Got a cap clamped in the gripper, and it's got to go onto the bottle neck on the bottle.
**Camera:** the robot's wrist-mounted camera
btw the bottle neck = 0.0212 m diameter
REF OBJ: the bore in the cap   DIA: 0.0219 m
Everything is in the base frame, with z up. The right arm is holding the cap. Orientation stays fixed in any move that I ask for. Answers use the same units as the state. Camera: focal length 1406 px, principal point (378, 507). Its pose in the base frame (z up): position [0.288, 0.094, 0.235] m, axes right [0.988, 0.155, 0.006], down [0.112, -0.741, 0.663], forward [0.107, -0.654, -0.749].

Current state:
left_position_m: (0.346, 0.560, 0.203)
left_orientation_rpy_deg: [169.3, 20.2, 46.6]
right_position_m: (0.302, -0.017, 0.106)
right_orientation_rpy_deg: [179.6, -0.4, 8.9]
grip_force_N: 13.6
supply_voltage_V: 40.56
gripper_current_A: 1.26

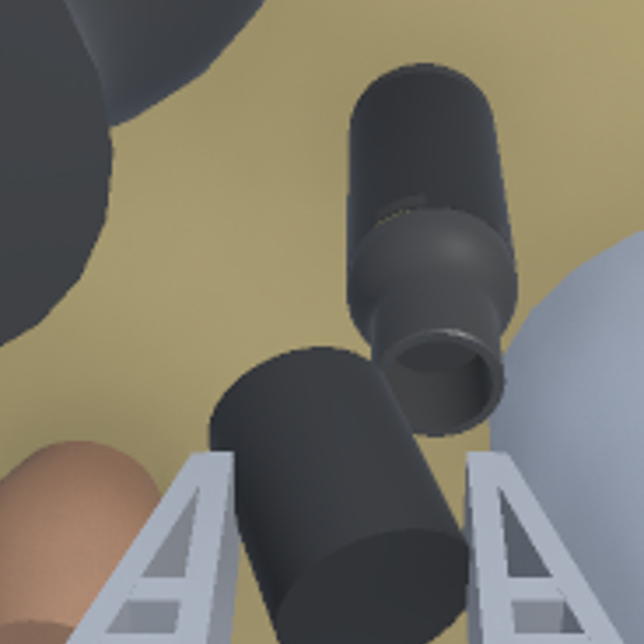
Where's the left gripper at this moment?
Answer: (0.346, 0.560, 0.203)
